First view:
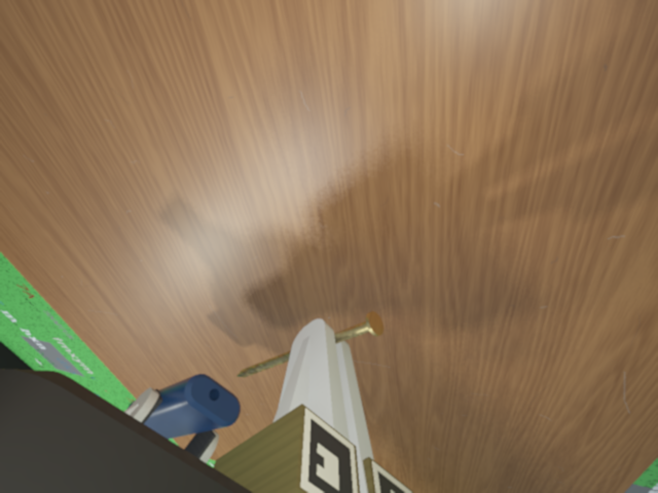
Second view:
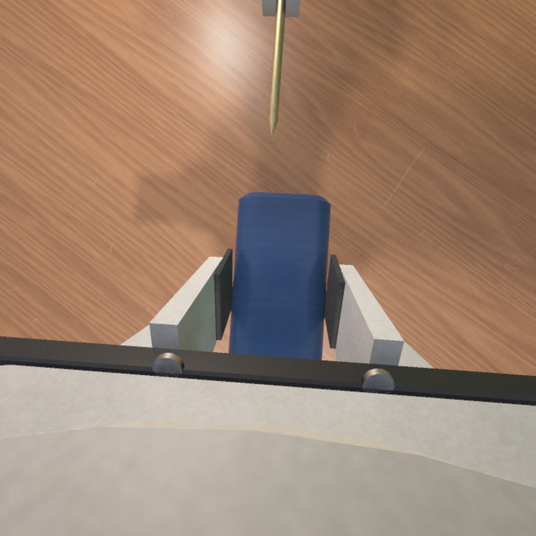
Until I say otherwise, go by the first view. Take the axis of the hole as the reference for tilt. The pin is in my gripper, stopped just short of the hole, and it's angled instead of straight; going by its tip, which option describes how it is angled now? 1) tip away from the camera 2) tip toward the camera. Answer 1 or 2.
2

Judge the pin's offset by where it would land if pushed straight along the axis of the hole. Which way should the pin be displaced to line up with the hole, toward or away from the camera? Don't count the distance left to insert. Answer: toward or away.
away

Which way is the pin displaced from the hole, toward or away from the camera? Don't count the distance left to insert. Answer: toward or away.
toward

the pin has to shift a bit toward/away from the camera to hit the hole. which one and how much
away, 0.9 mm

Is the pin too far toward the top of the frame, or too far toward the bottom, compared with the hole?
Too far toward the top
